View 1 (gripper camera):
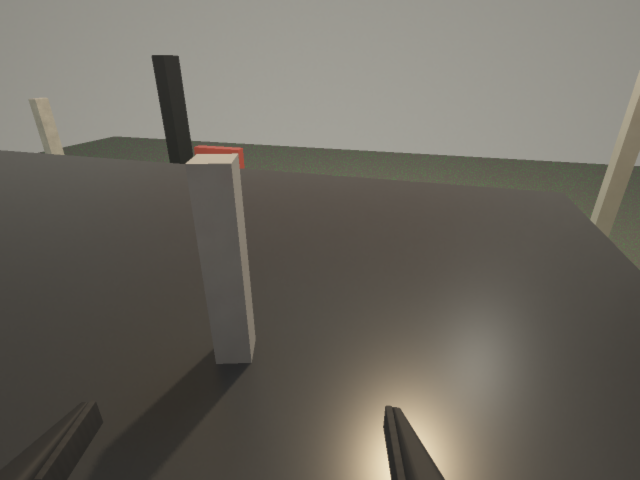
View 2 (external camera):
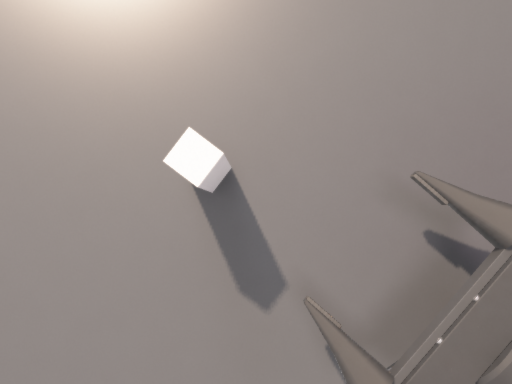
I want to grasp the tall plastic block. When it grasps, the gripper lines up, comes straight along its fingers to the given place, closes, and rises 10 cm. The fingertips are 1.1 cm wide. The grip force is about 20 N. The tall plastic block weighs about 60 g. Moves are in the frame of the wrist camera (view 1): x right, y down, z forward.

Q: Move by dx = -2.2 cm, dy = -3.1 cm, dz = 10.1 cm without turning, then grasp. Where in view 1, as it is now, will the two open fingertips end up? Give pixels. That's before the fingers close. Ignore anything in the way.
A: (162, 286) and (320, 287)

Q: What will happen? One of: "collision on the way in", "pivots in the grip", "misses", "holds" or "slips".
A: holds

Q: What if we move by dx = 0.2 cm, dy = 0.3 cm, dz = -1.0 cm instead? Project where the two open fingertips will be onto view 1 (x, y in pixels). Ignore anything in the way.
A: (88, 435) and (395, 440)

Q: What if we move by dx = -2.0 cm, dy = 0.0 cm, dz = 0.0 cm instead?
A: (43, 410) and (325, 415)

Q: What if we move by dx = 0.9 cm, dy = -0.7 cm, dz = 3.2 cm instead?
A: (164, 360) and (390, 363)

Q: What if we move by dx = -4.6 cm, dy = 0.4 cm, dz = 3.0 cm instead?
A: (34, 387) and (262, 391)
